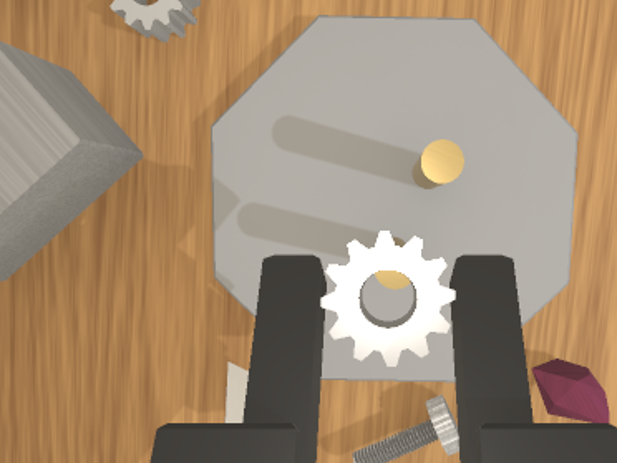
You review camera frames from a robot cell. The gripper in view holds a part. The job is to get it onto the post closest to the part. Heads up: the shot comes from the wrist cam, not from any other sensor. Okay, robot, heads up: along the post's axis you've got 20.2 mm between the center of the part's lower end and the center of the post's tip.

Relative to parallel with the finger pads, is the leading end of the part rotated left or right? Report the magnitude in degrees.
0 degrees
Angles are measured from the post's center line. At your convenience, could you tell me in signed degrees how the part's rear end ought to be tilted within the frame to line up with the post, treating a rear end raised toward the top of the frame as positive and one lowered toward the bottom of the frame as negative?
-7°
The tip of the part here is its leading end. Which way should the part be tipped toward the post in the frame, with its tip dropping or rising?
rising
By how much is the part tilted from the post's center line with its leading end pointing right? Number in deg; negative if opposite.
0
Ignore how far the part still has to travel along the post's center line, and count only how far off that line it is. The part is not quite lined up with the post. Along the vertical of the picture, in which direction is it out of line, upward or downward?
Downward
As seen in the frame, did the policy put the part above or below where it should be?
Below
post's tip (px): [395, 268]
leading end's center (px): [388, 295]
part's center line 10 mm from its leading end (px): [388, 298]
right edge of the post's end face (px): [416, 268]
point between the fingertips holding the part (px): [388, 263]
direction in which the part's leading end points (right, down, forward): [0.00, 0.01, 1.00]
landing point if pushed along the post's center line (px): [387, 280]
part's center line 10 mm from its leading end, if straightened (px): [388, 304]
